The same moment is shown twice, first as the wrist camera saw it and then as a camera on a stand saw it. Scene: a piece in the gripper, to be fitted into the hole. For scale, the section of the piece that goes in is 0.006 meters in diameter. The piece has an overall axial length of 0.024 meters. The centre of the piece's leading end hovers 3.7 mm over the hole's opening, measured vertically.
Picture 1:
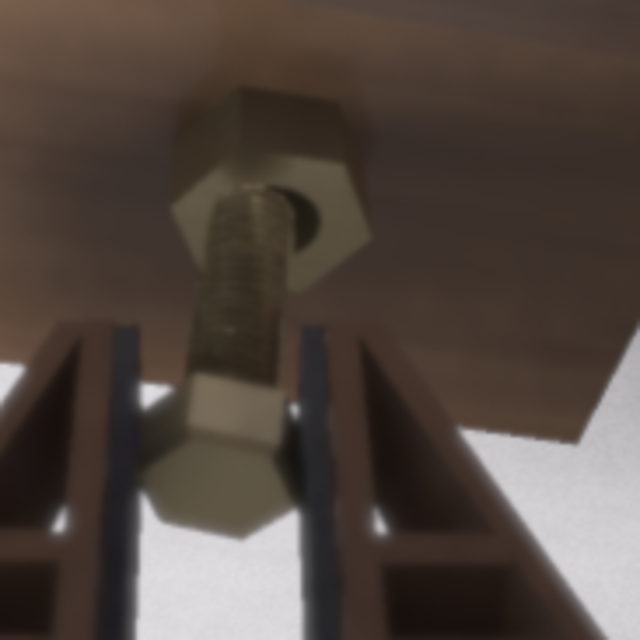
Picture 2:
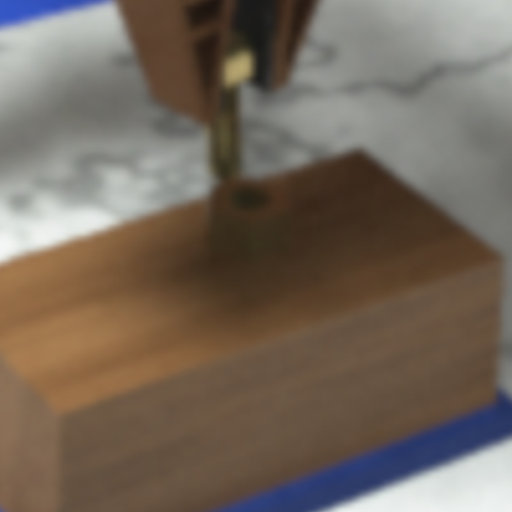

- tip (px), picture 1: (252, 215)
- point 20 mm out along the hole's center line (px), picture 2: (253, 88)
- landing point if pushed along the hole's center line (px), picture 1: (251, 179)
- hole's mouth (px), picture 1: (271, 223)
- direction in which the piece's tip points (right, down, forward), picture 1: [0.13, -0.67, 0.73]
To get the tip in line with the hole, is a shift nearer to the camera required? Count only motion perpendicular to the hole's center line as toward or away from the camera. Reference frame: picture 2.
yes
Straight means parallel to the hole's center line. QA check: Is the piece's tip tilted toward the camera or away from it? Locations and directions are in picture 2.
The tip is tilted 4.4° away from the camera.
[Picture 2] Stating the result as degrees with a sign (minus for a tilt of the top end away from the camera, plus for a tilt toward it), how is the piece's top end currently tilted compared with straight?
+4.4°
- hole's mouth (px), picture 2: (249, 198)
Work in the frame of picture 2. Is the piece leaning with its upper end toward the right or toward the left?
Its upper end is leaning toward the left.
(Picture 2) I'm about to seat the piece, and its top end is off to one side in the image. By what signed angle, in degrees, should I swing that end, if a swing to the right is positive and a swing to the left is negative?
3.7°
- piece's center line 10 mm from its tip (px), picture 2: (223, 118)
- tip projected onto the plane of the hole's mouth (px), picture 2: (224, 192)
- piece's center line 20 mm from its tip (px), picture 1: (223, 439)
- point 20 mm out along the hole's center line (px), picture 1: (278, 437)
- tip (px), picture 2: (225, 171)
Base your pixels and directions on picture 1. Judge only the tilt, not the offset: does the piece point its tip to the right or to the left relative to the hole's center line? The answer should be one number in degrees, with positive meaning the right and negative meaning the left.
5.8
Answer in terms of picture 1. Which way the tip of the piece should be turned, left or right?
It should be turned to the left.
